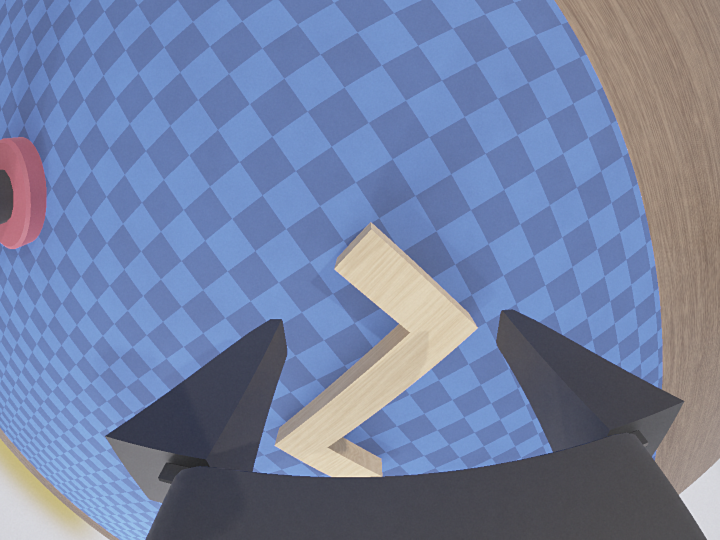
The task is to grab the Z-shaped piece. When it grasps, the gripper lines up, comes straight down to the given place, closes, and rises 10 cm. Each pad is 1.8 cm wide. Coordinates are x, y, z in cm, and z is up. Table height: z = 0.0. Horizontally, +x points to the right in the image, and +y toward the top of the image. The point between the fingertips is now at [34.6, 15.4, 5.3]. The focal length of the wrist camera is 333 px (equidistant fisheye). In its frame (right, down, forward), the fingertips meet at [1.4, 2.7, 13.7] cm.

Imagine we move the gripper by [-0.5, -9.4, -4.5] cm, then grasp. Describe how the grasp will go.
A finger hits the Z-shaped piece on the way in.
